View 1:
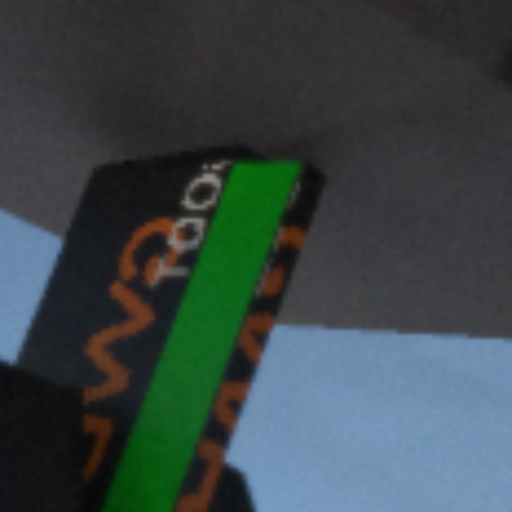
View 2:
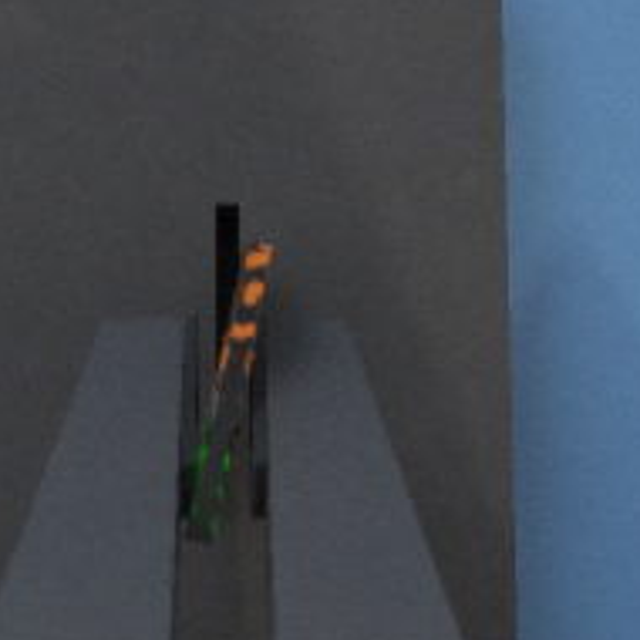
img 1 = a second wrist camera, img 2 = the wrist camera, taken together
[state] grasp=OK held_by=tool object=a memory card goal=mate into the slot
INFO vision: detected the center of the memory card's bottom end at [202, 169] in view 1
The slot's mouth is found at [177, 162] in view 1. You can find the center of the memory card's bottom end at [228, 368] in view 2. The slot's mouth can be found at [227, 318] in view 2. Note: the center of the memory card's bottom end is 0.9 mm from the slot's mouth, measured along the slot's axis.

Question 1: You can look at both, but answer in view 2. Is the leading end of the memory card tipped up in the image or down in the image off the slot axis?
up
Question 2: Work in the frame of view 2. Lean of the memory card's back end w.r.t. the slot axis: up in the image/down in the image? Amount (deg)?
down, 3°
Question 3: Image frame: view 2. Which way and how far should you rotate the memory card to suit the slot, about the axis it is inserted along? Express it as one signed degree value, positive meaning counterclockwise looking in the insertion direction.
+12°
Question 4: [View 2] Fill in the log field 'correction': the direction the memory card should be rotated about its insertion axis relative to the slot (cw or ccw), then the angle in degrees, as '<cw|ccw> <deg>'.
ccw 12
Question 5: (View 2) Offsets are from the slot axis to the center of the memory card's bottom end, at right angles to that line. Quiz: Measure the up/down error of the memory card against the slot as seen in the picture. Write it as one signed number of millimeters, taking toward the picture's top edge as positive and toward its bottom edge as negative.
-5.2 mm
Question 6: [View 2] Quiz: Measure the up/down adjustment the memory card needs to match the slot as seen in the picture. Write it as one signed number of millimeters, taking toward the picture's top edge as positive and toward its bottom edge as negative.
+5.2 mm
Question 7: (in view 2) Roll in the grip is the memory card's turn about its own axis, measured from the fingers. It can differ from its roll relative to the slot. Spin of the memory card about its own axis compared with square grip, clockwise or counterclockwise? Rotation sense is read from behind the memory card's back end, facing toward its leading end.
clockwise
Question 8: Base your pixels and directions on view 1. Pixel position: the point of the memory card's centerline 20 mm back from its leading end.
[96, 443]
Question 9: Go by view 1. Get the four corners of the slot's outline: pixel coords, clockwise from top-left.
[99, 165], [239, 143], [271, 160], [126, 178]
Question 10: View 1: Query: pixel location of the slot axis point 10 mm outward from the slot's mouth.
[124, 291]
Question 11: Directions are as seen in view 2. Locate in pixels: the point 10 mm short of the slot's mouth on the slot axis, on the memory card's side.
[227, 315]
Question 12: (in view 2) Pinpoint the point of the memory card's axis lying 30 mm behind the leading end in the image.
[230, 389]
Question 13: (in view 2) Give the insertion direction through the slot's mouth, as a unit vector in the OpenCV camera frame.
[-0.04, 0.14, 0.99]
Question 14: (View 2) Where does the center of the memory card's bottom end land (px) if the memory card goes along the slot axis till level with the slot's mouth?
[228, 368]
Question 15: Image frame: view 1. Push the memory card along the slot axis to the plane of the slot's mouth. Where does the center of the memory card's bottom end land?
[207, 157]
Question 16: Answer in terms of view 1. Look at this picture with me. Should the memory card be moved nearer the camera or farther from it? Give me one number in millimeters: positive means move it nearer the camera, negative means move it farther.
-4.9 mm
